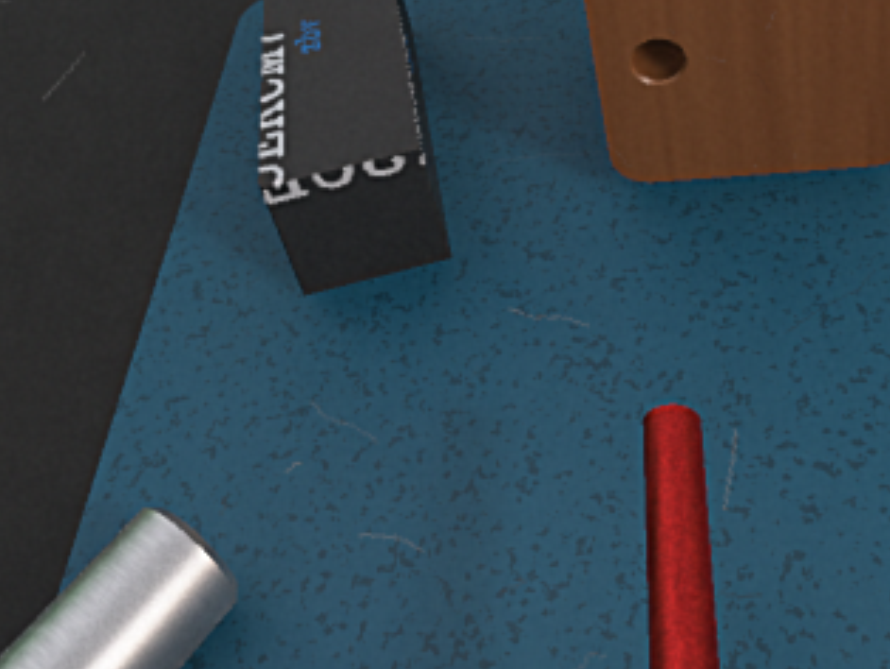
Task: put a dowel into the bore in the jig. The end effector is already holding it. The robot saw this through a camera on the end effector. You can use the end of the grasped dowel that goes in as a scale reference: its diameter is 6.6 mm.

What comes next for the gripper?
It's lined up and straight, so slide it straight in.
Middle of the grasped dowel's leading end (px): (672, 422)
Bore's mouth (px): (658, 61)
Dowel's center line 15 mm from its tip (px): (678, 551)
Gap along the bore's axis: 68 mm
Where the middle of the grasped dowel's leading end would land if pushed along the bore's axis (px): (660, 61)
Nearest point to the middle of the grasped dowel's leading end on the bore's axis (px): (669, 422)
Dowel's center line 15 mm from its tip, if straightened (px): (676, 549)
